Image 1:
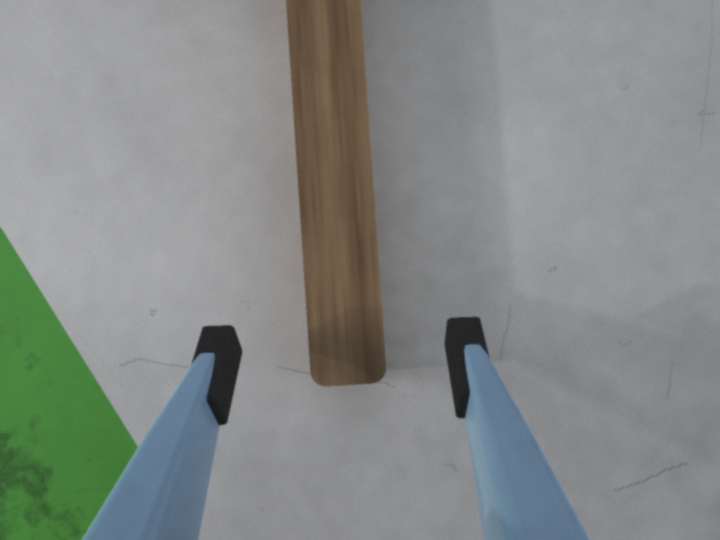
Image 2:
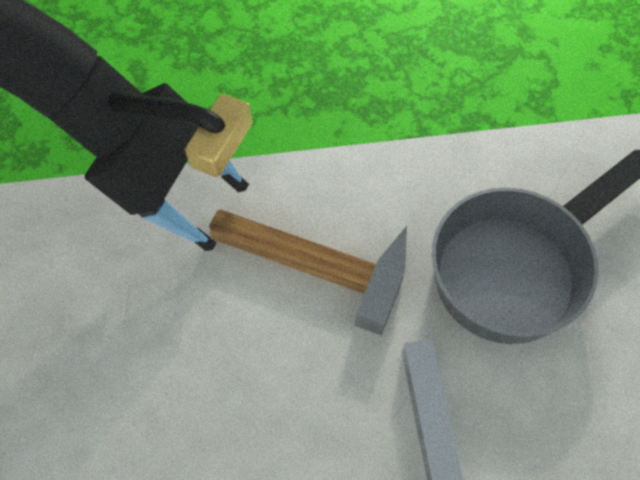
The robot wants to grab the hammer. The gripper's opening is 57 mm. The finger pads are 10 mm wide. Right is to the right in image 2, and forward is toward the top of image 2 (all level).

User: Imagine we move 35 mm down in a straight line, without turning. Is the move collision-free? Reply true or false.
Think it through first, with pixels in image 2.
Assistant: Path of the gripper's tip: [227, 217] to [231, 235]
Height above the table: 32 mm to -3 mm
After 29 mm, a finger hits the table at [243, 201].
Answer: false
